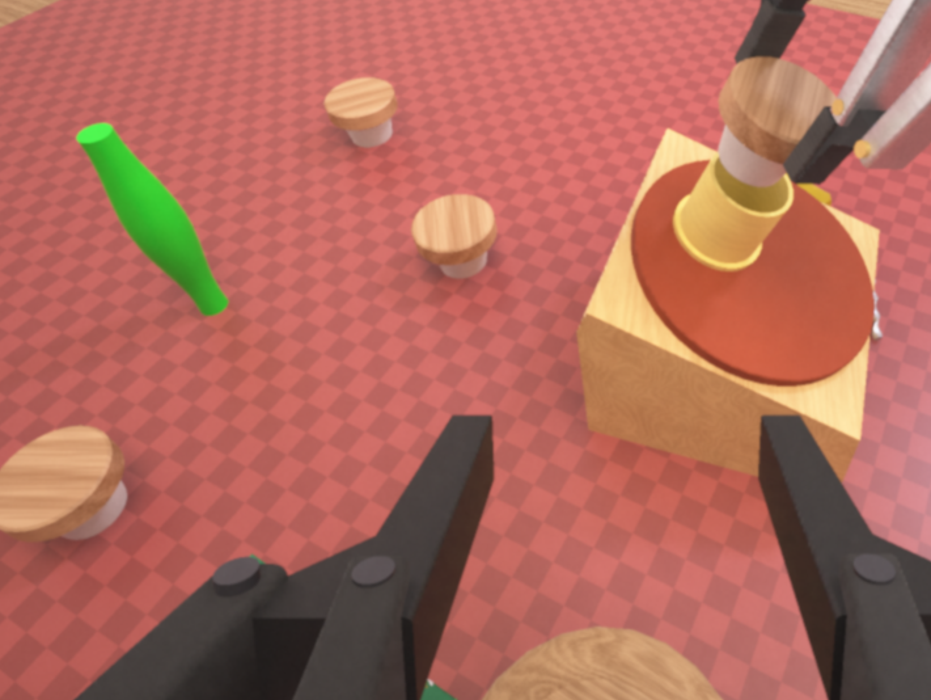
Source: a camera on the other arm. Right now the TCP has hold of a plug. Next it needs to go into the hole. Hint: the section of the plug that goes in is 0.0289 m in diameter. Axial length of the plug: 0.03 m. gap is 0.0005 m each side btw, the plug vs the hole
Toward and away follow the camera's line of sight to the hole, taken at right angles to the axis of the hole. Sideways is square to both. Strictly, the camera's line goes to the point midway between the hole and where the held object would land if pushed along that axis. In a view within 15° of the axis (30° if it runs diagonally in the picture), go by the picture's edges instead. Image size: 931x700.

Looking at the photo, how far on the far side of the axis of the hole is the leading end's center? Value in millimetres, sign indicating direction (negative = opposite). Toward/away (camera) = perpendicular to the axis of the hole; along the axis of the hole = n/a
-4.7
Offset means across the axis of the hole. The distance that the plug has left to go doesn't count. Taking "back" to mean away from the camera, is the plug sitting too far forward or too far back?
too far forward
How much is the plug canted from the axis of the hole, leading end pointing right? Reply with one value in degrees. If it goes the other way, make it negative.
1
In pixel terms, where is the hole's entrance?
(752, 180)
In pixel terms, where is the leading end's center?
(750, 160)
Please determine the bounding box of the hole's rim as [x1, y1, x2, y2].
[714, 149, 789, 213]
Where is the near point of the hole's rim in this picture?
(736, 203)
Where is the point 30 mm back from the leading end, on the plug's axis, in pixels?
(789, 97)
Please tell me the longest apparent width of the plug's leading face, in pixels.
69 px
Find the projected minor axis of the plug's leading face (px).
43 px
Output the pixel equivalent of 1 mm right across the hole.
2.8
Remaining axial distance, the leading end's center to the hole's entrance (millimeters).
11.1 mm
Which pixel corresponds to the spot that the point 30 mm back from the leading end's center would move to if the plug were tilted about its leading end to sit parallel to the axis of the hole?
(790, 98)
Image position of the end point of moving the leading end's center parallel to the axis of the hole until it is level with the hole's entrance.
(736, 180)
